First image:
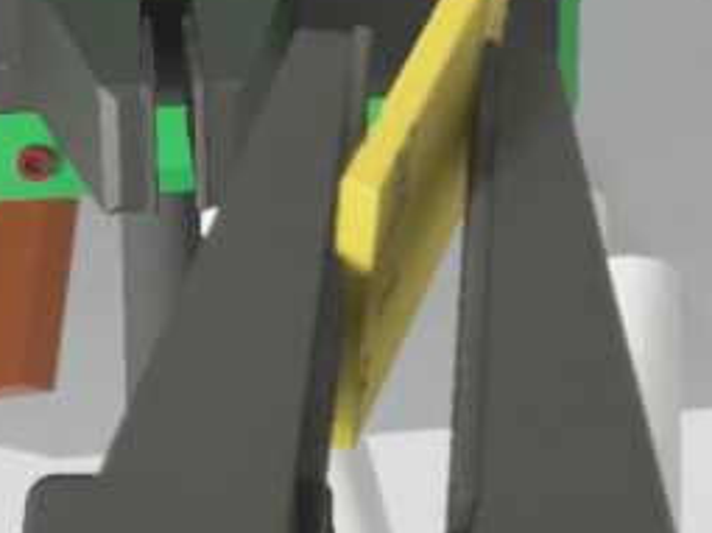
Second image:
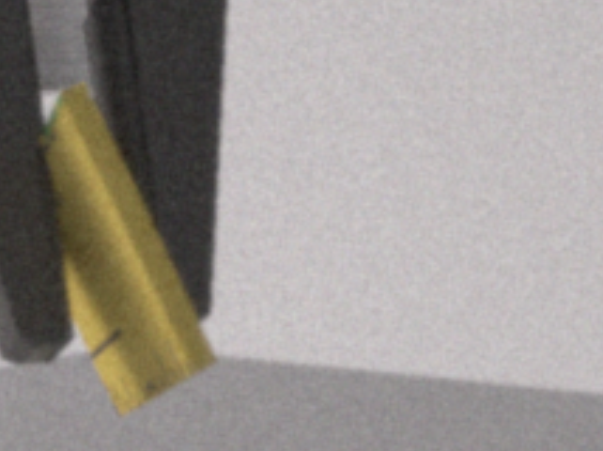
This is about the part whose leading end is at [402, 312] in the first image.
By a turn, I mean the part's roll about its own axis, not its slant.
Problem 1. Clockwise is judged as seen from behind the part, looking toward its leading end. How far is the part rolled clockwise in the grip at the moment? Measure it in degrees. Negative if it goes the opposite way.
18
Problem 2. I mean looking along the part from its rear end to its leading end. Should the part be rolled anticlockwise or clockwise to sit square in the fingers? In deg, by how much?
anticlockwise, 18 deg
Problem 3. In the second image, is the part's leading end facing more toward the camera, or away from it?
toward
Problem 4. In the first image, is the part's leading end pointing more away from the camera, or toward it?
away
